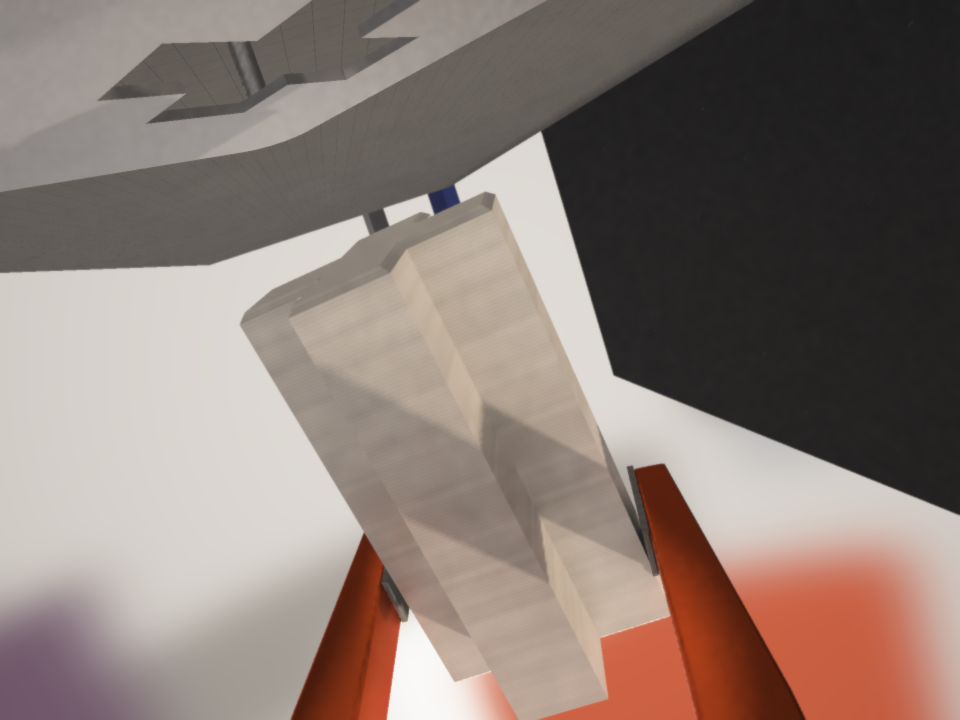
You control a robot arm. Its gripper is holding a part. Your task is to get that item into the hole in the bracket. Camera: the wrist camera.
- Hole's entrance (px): (274, 65)
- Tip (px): (367, 250)
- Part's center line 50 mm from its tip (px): (499, 506)
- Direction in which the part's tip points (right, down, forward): [-0.42, -0.85, -0.31]
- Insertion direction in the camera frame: [-0.31, -0.93, -0.20]
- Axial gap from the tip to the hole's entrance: 30 mm
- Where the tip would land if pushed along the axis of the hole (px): (298, 57)

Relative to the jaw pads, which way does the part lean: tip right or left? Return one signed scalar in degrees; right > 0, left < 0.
-9

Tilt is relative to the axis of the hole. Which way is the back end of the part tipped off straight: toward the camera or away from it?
The back end is tipped away from the camera.

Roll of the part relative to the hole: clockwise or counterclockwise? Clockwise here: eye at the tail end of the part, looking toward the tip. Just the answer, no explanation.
Clockwise
